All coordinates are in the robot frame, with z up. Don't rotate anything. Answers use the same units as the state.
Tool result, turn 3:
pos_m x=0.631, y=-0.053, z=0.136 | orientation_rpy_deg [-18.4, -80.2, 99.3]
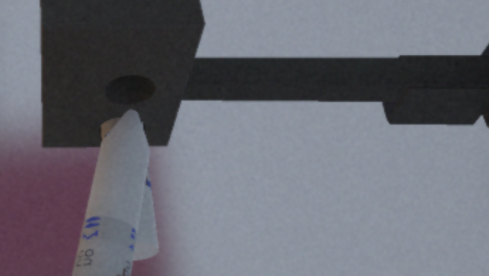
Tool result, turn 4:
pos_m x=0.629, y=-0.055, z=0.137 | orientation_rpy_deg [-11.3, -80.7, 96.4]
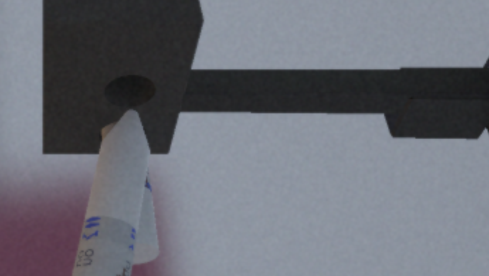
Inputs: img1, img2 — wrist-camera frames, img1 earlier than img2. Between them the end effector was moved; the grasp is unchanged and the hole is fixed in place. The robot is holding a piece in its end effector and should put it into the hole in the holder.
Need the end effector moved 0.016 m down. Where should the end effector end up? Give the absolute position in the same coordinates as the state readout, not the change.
x=0.629, y=-0.055, z=0.121

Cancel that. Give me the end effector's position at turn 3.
x=0.631, y=-0.053, z=0.136
